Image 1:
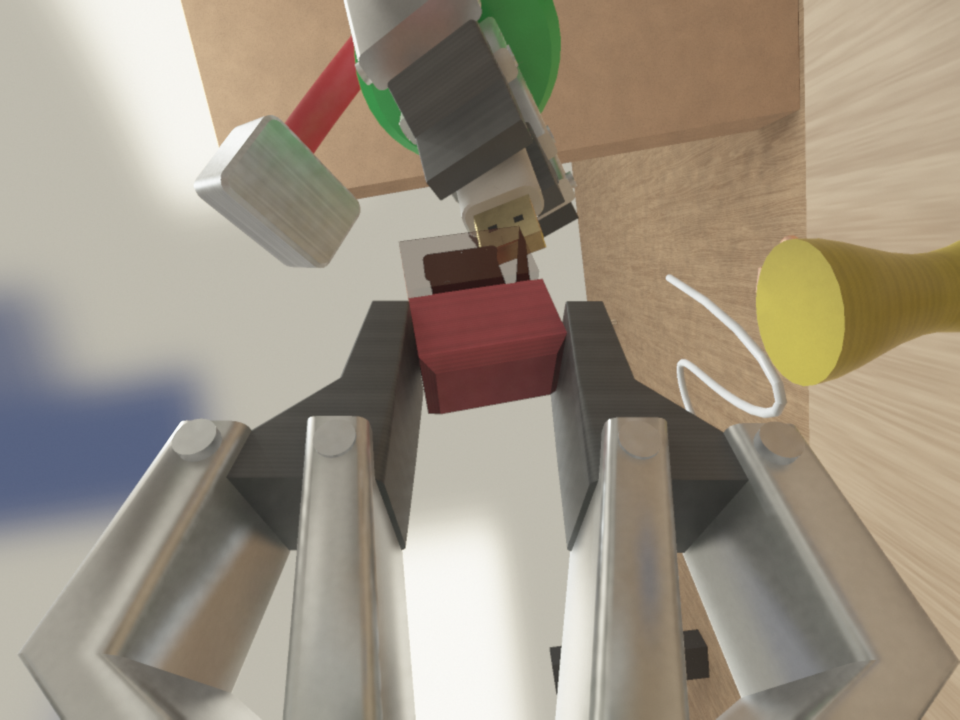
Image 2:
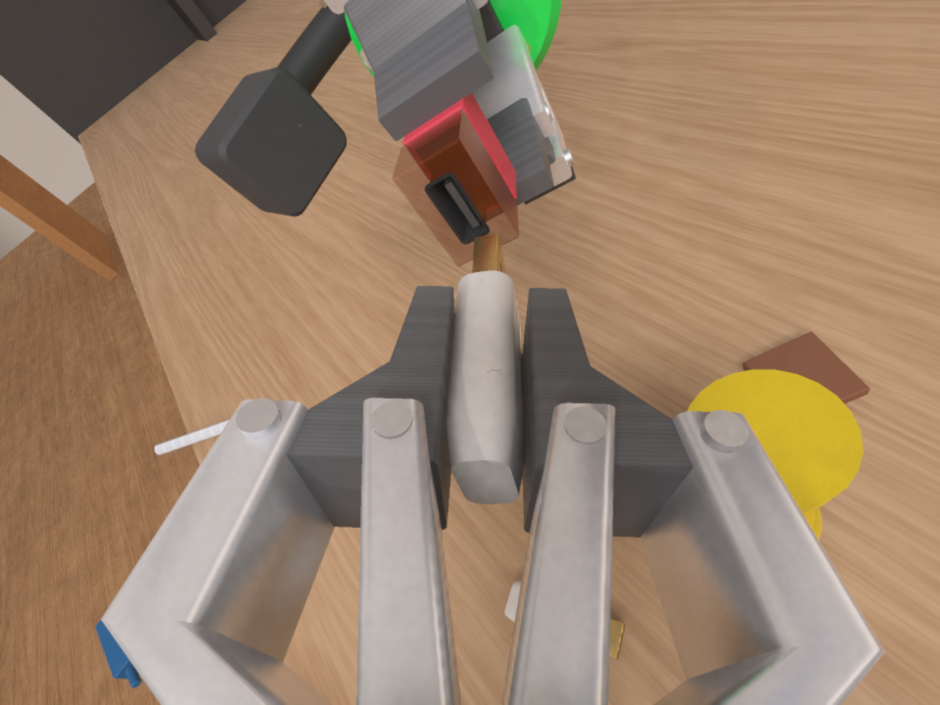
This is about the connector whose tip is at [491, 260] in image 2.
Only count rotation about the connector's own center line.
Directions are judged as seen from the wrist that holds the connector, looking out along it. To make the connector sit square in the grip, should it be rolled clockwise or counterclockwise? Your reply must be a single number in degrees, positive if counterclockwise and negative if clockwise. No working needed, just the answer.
-11
